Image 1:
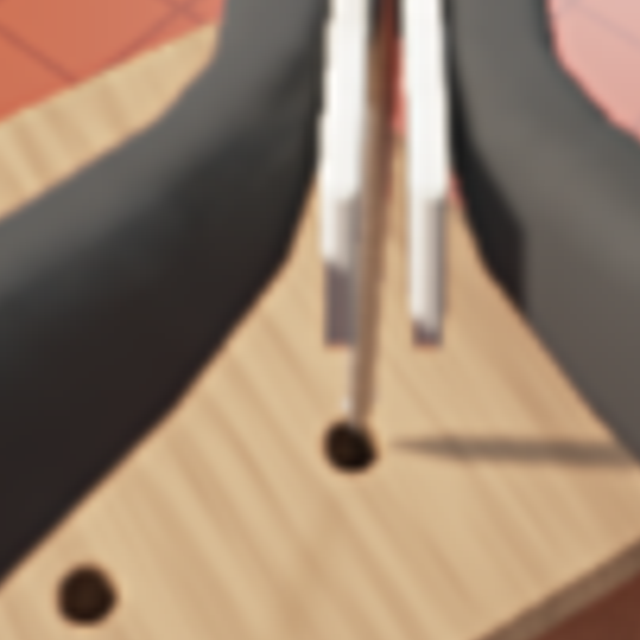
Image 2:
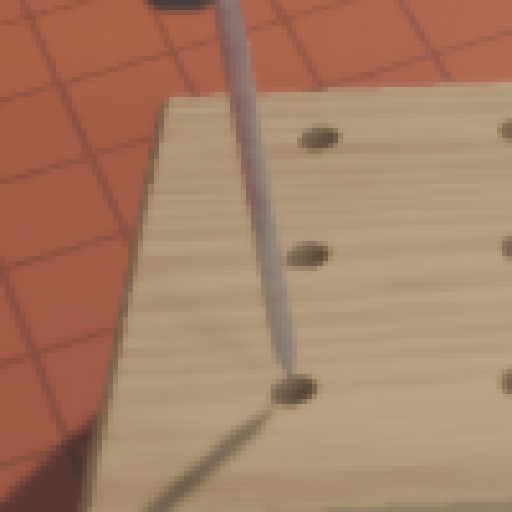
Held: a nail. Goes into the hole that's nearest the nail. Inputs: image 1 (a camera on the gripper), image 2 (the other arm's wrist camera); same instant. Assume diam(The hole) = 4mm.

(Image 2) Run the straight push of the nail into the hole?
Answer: Yes. It's lined up and straight, so push it straight in.
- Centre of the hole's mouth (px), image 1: (353, 445)
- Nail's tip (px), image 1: (357, 430)
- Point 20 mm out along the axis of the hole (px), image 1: (351, 271)
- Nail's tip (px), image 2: (289, 377)
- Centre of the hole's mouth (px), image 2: (292, 389)
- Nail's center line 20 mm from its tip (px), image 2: (257, 183)
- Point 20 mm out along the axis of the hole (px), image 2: (266, 192)
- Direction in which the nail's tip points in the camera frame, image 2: [0.07, 0.76, 0.64]
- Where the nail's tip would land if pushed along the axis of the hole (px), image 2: (291, 392)
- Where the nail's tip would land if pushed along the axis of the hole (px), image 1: (357, 443)
